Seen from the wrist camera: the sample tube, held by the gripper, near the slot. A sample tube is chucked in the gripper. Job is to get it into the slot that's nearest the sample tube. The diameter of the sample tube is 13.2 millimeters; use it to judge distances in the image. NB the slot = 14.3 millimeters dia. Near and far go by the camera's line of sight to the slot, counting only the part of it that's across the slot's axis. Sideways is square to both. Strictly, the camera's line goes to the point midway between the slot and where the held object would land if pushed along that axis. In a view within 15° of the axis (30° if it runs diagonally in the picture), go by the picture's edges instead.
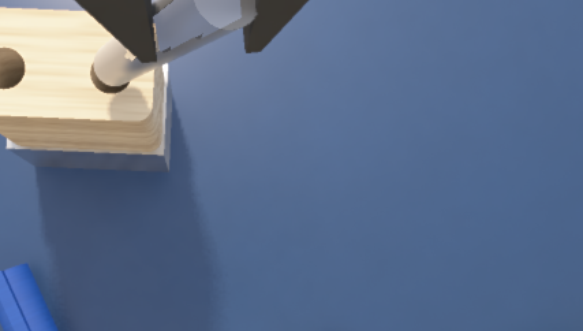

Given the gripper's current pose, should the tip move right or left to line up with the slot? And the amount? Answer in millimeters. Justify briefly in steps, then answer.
Tip at (113, 65), slot at (111, 72)
Gap along the axis ≈ 10.2 mm
Pushed straight in, it lands at (117, 75)
Its miss has a component of 4.7 px right
Scale that way ≈ 2.94 px/mm
Offset = 4.7 / 2.94 = 1.6 mm
Answer: 1.6 mm left
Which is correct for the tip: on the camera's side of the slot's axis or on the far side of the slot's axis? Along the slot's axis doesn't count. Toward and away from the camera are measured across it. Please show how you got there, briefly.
Tip at (113, 65), slot at (111, 72)
Gap along the axis ≈ 10.2 mm
Pushed straight in, it lands at (117, 75)
Its miss has a component of 4.4 px towards the camera
Scale that way ≈ 2.93 px/mm
Offset = 4.4 / 2.93 = 1.5 mm
Answer: camera's side
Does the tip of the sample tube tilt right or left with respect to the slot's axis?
left
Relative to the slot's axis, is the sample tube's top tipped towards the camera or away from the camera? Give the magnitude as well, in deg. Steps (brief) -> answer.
Tip at (113, 65)
50 mm back along its center line: (151, 40)
If it were straight, that would be at (86, 1)
The difference has a component of 56.4 px towards the camera
At about 4.0 px/mm, that's 56.4 / 4.0 = 14.1 mm
Its top leans asin(14.1 / 50) = 16° that way, so its tip points away from the camera
Answer: 16° towards
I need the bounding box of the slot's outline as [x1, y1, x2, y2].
[90, 52, 132, 93]
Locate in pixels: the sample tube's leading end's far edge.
(106, 47)
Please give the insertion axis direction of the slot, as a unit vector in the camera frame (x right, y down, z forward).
[0.00, 0.02, 1.00]
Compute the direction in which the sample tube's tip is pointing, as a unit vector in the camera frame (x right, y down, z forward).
[-0.32, -0.15, 0.94]
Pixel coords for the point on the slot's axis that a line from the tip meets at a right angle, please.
(106, 63)
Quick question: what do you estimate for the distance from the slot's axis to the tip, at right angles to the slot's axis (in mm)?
2.2
